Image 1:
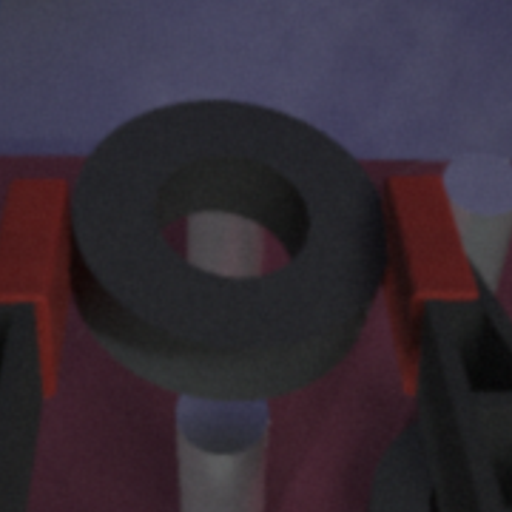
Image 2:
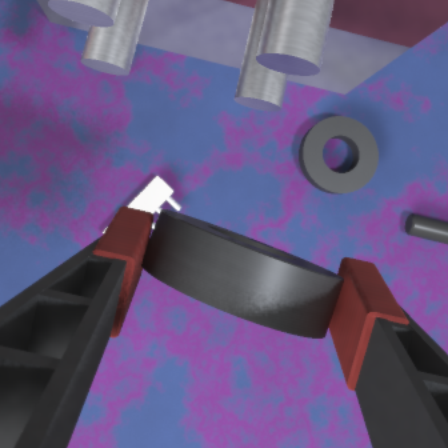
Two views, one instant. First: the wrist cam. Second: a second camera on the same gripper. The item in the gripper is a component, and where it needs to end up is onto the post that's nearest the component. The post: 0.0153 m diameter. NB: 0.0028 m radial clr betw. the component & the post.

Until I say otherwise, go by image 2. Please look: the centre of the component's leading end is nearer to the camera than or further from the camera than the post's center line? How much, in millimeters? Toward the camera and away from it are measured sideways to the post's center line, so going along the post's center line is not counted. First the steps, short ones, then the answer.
Image 2: leading end at (251, 242), post at (287, 65)
Image 1: leading end at (220, 269), post at (222, 412)
Let g be the gap along the axis, d the offset away from image 2's camera, and s the offset to the right in image 2
s ≈ 0.4 mm
In image 2 it looks 40.0 mm out along the axis: 0.96 g + 0.29 d = 40.0
In image 1 it looks 19.6 mm out along the axis: 0.47 g + 0.88 d - 0.11 s = 19.6
Solving: g = 41.6 mm, d = 0.1 mm
So: Further, 0.1 mm

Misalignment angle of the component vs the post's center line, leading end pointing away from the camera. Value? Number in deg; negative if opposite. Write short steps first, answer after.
If it were straight, the component would be seen about 91° from end-on
It's seen about 93° from end-on
Its tail end leans 93 - 91 = 2° further from the camera, so its leading end points nearer to the camera
So: -2

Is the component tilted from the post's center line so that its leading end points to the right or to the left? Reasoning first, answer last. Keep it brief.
Leading end at (251, 242)
10 mm back along its center line: (236, 286)
If it were straight, that would be at (242, 288)
The difference has a component of 6.4 px to the left
At about 4.58 px/mm, that's 6.4 / 4.58 = 1.4 mm
Its tail end leans asin(1.4 / 10) = 8° that way, so its leading end points to the right
So: Right

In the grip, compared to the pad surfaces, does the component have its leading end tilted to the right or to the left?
Right
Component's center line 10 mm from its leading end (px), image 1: (230, 224)
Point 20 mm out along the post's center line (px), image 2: (270, 147)
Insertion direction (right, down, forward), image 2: [0.22, -0.96, 0.19]
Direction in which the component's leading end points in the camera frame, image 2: [0.35, -0.93, 0.14]
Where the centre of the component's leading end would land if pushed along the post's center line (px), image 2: (289, 65)
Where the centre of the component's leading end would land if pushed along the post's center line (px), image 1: (219, 412)
